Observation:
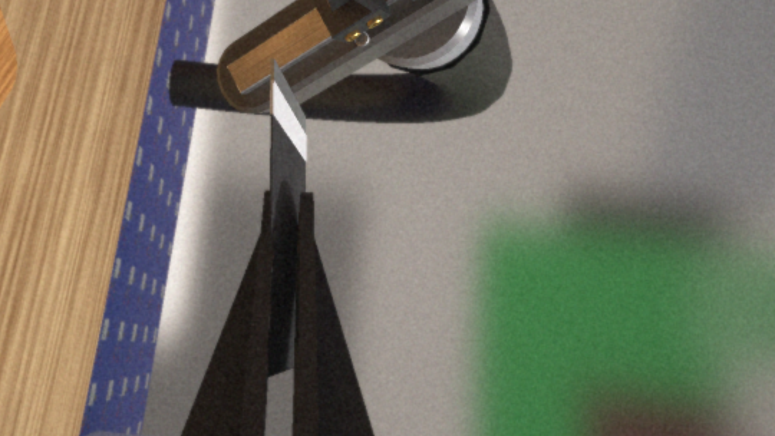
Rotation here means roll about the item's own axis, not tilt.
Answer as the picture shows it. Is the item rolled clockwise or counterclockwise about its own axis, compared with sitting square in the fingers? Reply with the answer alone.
counterclockwise

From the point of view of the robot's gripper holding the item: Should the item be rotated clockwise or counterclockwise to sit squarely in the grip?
clockwise

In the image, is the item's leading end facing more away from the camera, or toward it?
away

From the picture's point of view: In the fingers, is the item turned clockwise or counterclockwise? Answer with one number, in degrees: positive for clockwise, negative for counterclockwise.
-13

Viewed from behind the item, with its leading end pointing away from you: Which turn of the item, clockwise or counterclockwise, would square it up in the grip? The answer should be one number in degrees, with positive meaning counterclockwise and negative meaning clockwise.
-13
